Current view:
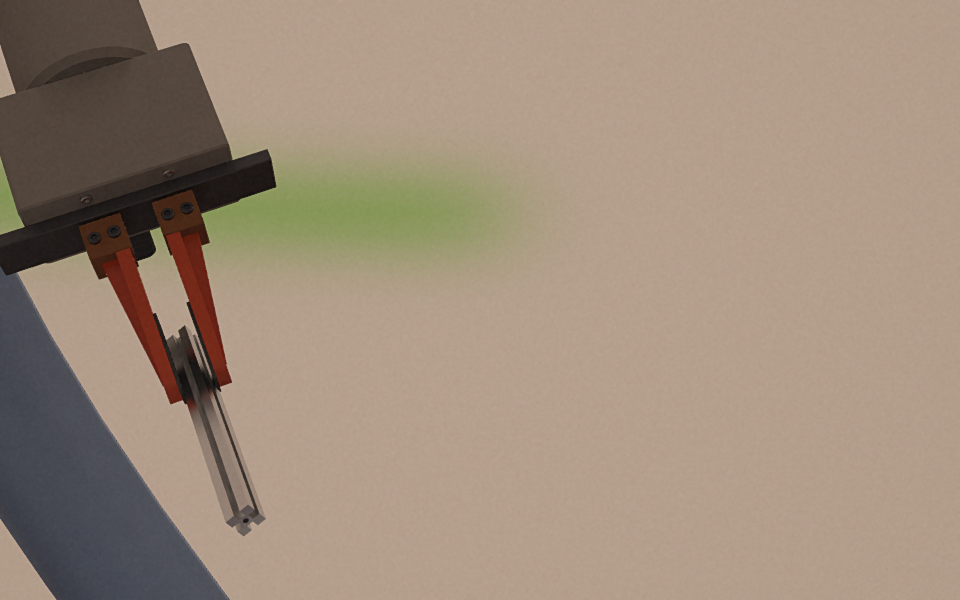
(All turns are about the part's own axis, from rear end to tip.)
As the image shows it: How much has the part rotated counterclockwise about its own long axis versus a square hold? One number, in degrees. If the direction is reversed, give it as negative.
24
